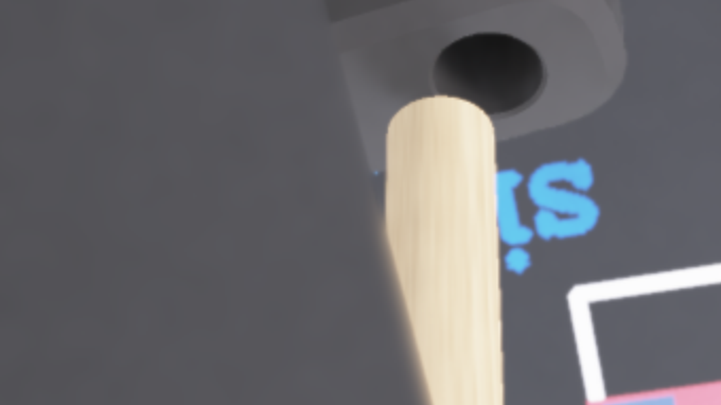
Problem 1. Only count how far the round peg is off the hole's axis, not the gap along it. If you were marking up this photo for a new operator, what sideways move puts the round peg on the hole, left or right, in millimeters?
Right, 4.2 mm
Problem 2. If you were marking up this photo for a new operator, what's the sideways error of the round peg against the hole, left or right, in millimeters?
Left, 4.2 mm
